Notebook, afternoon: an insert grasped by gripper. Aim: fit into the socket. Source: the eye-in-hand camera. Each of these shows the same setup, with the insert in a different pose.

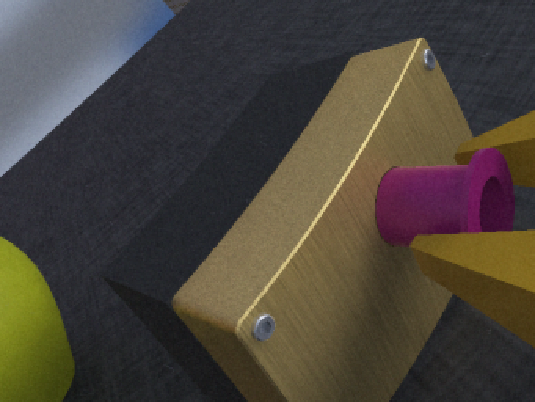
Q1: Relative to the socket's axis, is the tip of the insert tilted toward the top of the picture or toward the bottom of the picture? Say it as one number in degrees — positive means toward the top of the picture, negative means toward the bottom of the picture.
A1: 0
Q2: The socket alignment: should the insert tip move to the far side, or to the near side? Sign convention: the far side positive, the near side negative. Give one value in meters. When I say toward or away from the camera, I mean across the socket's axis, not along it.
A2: 0.000
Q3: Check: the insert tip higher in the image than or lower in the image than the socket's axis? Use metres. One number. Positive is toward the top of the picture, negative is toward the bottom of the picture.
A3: 0.000
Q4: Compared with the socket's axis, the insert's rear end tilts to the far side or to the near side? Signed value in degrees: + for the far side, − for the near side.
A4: 0
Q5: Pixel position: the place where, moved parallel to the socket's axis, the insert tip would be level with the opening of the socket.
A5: [397, 206]

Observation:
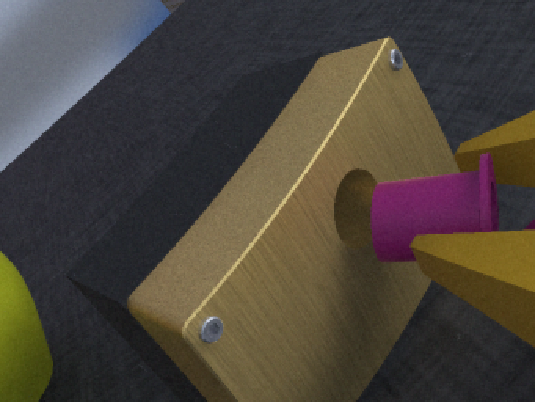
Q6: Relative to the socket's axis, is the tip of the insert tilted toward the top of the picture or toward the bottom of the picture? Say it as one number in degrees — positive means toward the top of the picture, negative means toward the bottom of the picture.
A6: -6
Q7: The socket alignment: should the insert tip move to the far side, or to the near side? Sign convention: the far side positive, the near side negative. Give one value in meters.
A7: -0.003
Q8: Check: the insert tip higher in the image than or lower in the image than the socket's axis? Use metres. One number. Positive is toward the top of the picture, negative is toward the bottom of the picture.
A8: -0.003
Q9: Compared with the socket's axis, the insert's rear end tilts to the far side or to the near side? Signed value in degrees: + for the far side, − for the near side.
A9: +21
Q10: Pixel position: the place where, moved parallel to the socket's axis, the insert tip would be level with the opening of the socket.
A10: [365, 221]

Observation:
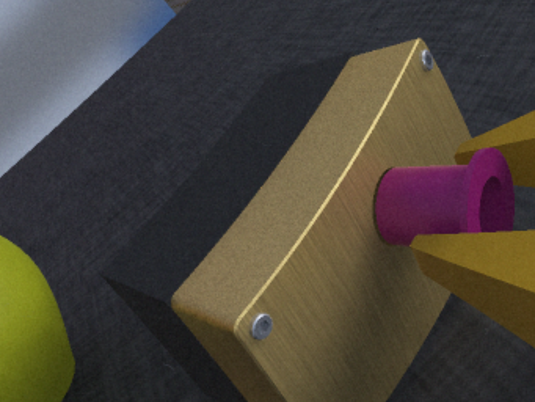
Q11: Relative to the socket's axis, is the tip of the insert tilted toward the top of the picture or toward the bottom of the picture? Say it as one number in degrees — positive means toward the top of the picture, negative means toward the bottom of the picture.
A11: 0
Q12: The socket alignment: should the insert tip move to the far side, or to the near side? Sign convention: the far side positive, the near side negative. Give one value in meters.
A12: 0.000
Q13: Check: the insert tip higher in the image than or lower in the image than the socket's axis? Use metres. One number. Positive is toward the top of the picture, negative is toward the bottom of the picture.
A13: 0.000
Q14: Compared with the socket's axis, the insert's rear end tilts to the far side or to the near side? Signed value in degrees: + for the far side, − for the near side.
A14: 0
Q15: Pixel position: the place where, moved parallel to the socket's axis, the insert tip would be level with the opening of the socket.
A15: [394, 206]

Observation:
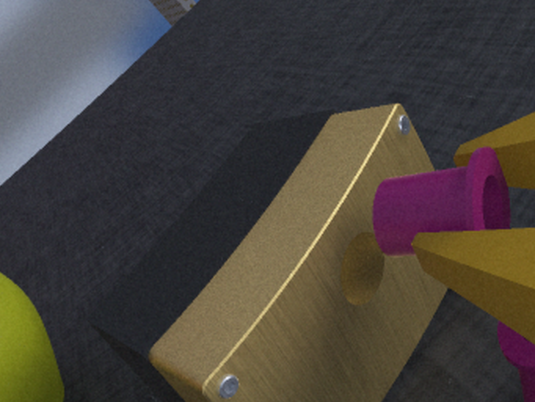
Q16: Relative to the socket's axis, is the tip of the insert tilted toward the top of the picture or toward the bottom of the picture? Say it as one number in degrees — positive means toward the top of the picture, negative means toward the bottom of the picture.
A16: -6
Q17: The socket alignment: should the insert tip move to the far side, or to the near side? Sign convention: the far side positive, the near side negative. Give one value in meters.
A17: +0.004
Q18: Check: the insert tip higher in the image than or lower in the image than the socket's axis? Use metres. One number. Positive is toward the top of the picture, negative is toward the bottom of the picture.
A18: +0.014
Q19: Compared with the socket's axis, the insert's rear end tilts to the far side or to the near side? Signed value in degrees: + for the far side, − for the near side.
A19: +5
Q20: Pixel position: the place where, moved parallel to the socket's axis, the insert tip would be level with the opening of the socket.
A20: [359, 215]

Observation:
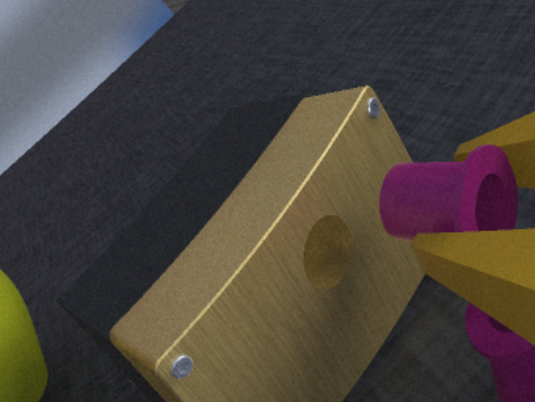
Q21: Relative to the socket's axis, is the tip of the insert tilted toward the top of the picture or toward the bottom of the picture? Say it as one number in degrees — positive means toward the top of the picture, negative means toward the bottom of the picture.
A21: +1
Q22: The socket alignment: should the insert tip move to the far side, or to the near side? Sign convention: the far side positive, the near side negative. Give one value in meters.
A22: -0.011
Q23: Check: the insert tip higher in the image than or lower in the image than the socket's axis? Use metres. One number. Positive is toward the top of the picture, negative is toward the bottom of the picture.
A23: +0.015
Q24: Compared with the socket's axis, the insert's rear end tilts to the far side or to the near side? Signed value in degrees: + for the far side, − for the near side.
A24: -6
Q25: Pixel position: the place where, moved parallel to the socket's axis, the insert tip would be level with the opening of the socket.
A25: [360, 199]

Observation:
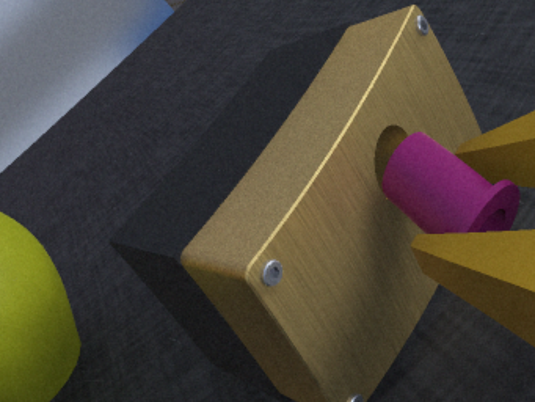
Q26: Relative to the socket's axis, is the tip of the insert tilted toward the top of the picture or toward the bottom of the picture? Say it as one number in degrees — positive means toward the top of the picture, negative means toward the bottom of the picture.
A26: +31
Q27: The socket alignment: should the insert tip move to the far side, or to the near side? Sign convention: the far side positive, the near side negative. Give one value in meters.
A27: +0.002
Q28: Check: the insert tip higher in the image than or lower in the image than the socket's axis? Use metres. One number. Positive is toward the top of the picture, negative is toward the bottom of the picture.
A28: -0.001
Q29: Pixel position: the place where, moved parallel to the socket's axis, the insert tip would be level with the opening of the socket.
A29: [392, 167]

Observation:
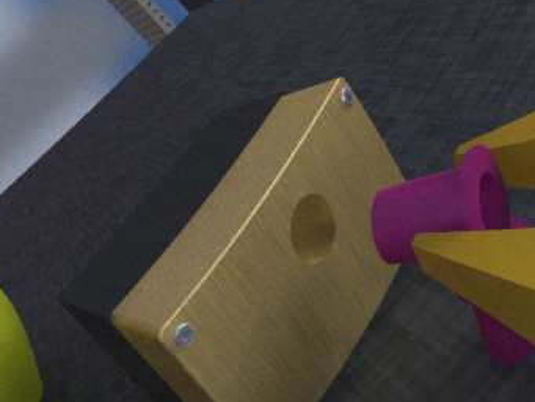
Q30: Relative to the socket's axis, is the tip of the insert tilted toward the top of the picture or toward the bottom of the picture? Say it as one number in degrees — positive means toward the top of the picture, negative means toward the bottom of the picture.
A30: -7
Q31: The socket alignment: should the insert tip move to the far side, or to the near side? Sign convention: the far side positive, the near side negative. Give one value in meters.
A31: -0.002
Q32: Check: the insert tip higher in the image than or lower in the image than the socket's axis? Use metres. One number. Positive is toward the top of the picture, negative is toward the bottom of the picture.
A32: +0.001
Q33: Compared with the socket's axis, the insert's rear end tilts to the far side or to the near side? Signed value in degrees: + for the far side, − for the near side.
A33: +3
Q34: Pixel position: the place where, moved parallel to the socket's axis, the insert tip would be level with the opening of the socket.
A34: [318, 226]

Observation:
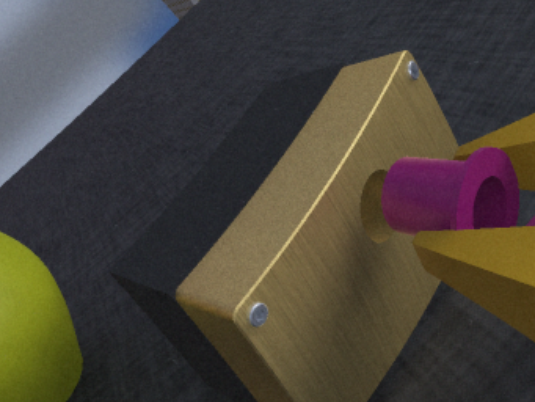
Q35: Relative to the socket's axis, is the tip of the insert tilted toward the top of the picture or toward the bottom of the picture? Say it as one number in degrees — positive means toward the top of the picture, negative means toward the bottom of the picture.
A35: +6
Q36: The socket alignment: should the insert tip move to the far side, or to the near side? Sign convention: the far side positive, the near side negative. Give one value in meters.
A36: +0.004
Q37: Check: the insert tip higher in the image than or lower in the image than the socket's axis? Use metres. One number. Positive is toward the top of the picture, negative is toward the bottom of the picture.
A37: +0.003
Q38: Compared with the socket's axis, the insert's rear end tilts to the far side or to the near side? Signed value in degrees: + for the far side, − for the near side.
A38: -9
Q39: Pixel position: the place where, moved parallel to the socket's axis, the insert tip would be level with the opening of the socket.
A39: [374, 194]
